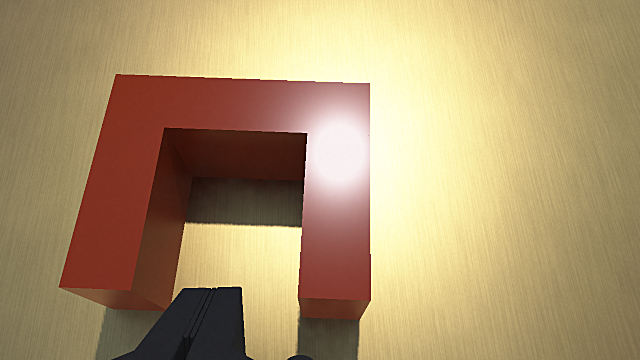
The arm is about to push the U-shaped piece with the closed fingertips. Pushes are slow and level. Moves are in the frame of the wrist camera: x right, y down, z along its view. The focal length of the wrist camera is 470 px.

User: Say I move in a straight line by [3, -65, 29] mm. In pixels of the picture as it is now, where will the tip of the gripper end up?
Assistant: [247, 81]

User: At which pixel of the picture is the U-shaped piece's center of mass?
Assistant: [241, 181]

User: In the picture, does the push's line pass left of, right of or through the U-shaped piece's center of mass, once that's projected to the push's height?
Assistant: Through it

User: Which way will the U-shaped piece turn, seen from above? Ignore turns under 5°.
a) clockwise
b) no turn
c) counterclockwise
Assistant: b

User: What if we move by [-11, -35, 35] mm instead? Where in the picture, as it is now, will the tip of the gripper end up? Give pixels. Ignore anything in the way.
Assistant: [204, 183]

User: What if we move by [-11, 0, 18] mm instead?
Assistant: [188, 311]
